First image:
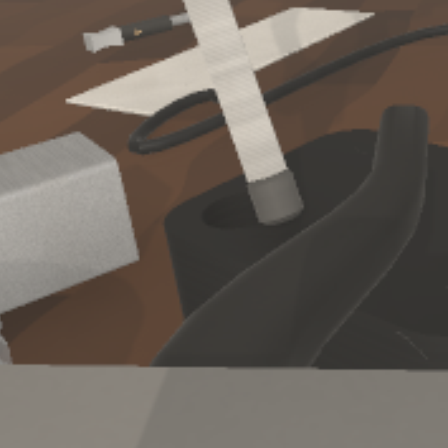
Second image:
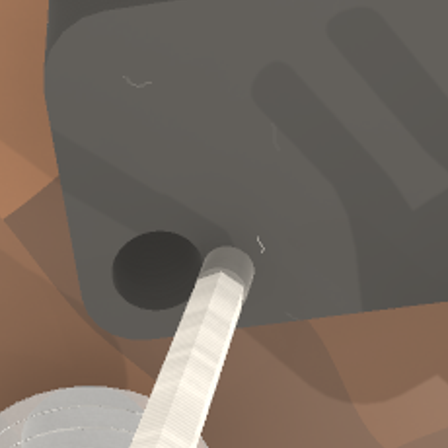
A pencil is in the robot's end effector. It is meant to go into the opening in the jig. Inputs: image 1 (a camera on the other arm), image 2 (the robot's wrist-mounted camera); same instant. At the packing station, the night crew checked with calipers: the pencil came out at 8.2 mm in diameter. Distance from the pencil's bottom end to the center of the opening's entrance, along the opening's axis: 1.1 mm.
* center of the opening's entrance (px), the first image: (242, 209)
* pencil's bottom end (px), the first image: (283, 218)
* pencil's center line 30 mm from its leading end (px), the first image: (227, 59)
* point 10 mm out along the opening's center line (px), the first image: (233, 160)
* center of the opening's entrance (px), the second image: (157, 271)
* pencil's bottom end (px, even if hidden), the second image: (229, 265)
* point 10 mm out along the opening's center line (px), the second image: (162, 305)
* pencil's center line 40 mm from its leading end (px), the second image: (171, 425)
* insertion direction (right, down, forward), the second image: [-0.03, -0.61, 0.79]
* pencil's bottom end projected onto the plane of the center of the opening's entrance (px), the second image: (229, 262)
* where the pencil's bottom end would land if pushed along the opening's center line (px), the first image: (284, 224)

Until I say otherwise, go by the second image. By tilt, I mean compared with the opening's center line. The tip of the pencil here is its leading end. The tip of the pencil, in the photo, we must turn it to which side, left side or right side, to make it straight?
left

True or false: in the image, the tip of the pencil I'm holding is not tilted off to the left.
True

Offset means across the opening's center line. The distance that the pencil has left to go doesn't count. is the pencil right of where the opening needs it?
yes

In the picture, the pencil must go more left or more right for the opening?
More left

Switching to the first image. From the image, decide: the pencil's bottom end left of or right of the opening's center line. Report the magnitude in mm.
right, 7.0 mm

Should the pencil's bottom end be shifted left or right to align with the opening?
left
